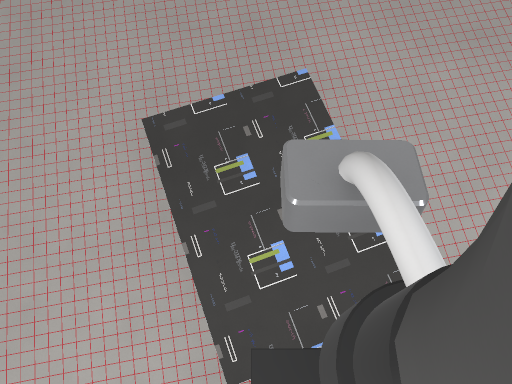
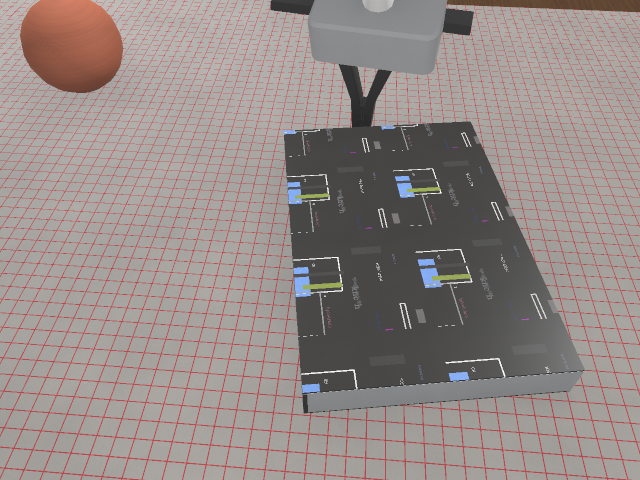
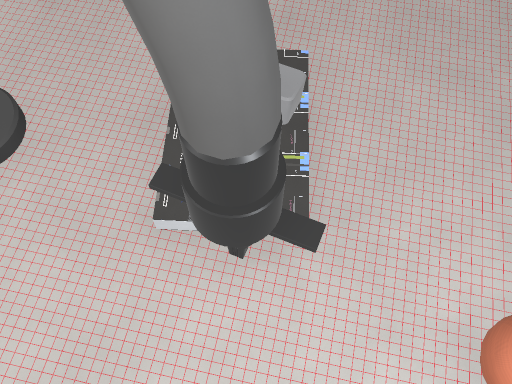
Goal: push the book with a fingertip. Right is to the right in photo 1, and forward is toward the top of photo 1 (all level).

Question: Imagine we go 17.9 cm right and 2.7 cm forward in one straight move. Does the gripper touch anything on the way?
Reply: No
